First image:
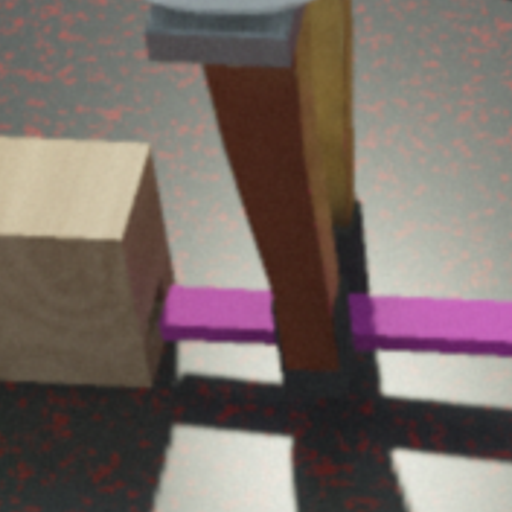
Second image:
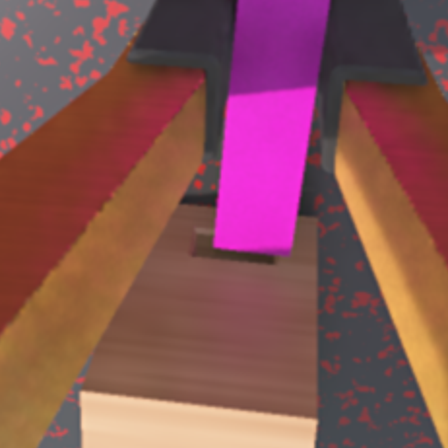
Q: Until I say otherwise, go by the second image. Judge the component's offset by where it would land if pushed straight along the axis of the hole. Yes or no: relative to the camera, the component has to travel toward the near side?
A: No
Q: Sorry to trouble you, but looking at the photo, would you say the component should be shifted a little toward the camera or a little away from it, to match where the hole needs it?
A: away
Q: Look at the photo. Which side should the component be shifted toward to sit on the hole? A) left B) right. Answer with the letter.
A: A
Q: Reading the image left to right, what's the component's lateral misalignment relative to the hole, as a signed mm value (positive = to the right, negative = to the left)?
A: +2.7 mm
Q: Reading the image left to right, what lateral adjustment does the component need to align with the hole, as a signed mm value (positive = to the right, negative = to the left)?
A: -2.7 mm
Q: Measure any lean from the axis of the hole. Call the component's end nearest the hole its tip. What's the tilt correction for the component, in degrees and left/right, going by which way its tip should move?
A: 3° right
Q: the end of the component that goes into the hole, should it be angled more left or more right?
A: right
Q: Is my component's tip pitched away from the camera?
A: Yes.
